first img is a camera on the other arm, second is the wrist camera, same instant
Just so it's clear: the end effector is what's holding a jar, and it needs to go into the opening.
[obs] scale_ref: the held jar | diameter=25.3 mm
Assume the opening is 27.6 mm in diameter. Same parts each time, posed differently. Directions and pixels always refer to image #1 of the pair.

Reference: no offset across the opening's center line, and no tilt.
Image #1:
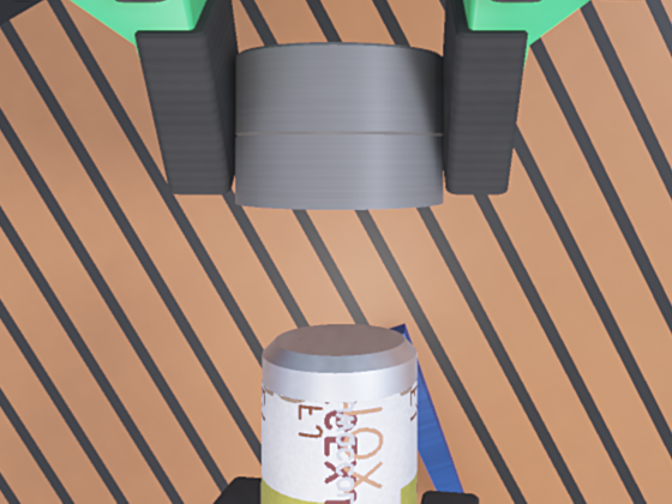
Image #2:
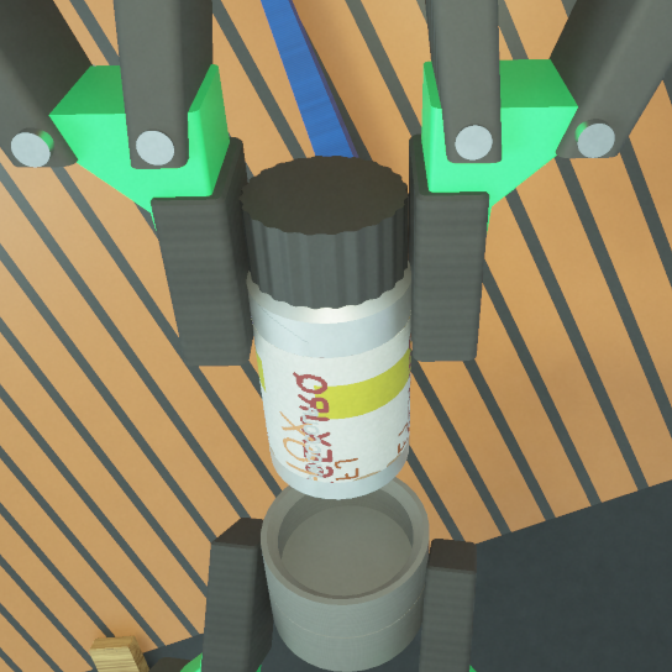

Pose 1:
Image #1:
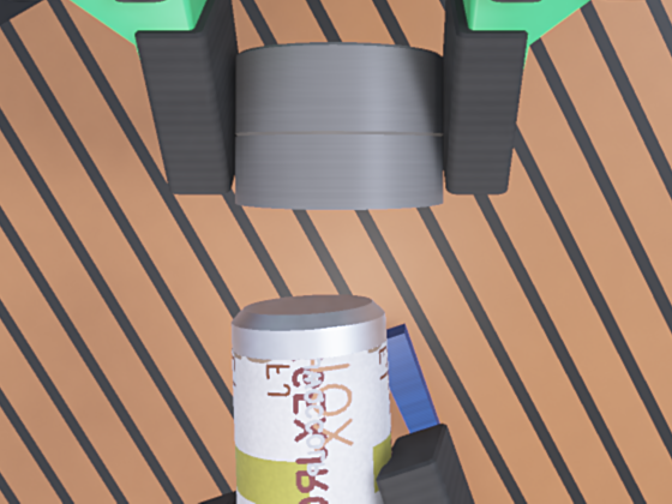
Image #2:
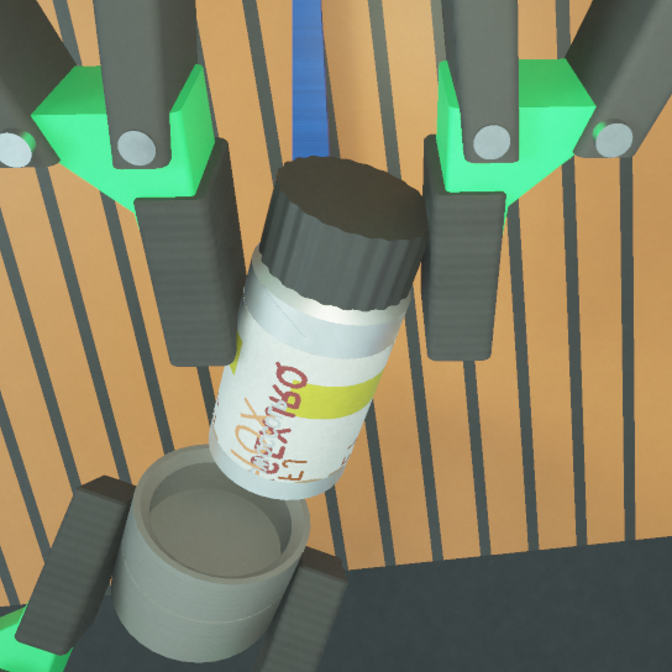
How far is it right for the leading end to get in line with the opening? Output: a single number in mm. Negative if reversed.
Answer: 5.2

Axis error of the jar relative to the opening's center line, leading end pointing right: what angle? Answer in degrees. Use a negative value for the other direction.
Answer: -3
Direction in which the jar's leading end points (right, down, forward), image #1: [-0.05, -1.00, 0.06]
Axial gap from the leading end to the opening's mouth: 16.9 mm

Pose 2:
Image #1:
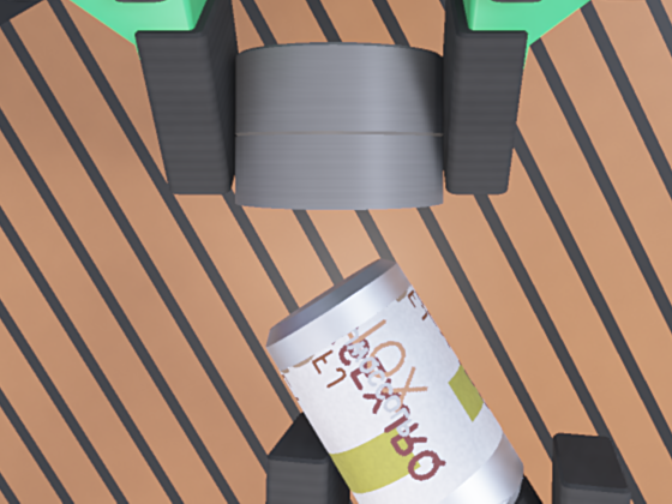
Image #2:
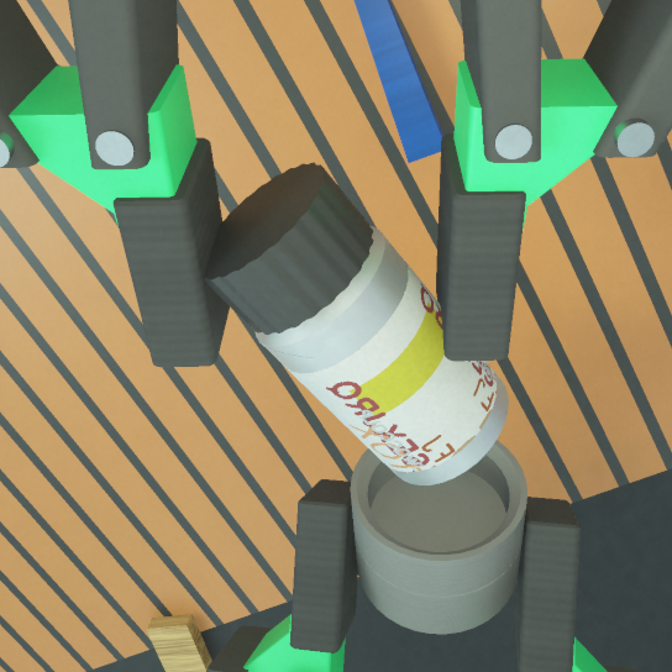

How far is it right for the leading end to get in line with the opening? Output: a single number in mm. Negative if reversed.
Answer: 2.3

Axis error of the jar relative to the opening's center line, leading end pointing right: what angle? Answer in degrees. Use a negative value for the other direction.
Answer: -32
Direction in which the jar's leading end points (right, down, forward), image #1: [-0.53, -0.84, 0.09]
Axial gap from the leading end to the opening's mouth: 15.0 mm

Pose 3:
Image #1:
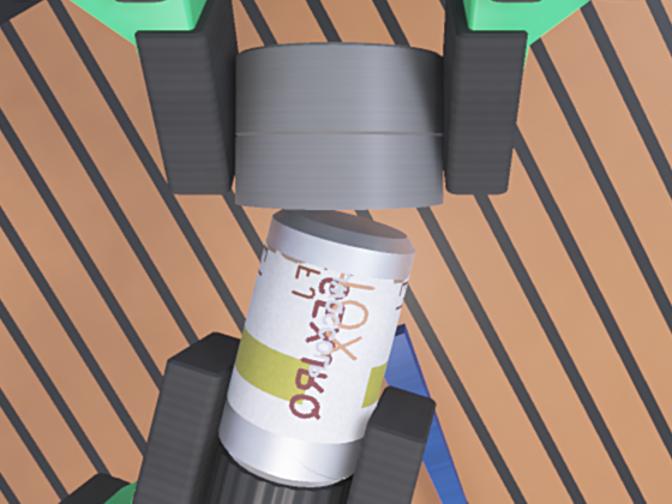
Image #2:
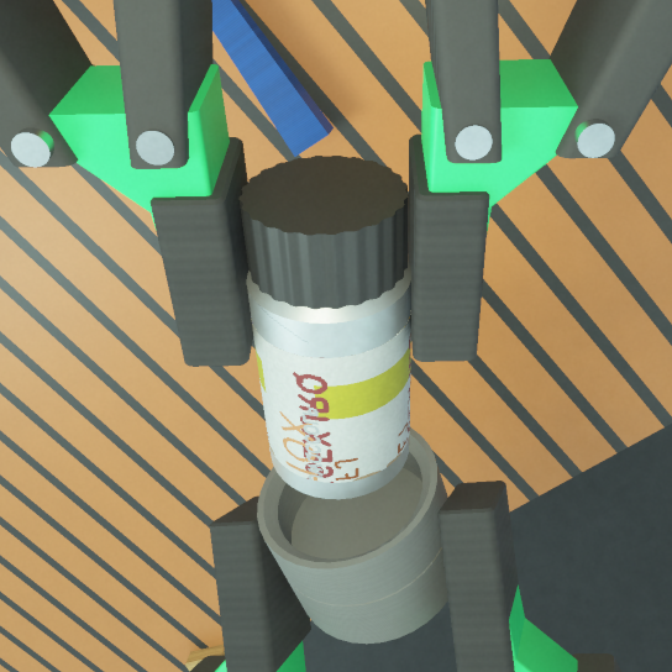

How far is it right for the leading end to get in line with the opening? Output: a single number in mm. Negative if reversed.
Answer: -1.2

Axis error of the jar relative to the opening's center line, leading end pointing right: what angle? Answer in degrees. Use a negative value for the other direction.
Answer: 14
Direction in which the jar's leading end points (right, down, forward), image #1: [0.25, -0.97, -0.02]
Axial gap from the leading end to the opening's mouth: 3.6 mm

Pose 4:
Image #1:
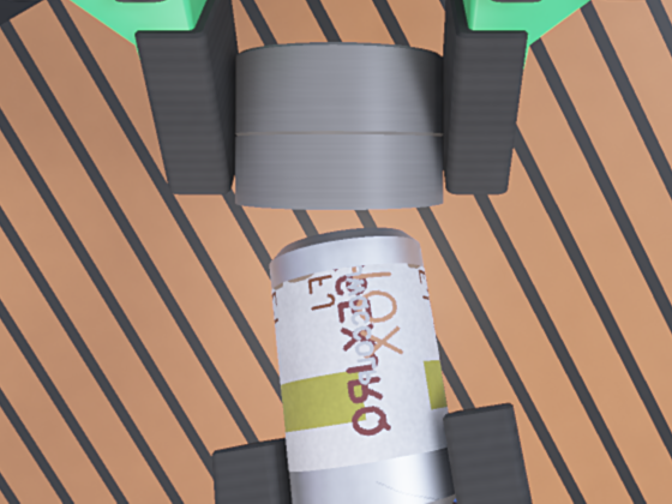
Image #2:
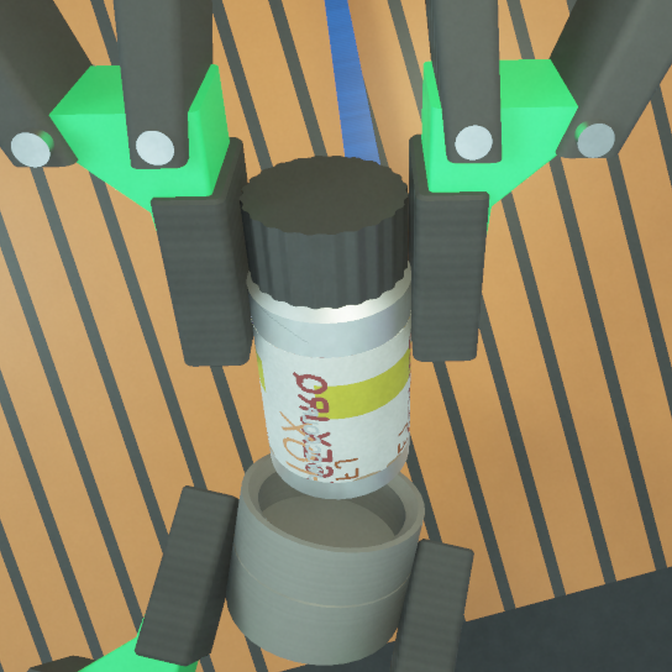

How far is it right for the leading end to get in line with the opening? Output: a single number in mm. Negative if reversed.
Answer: -0.6

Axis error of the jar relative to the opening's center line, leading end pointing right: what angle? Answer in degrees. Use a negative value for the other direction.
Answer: -7
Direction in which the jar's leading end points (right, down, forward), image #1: [-0.15, -0.93, 0.33]
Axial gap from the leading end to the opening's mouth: 7.3 mm
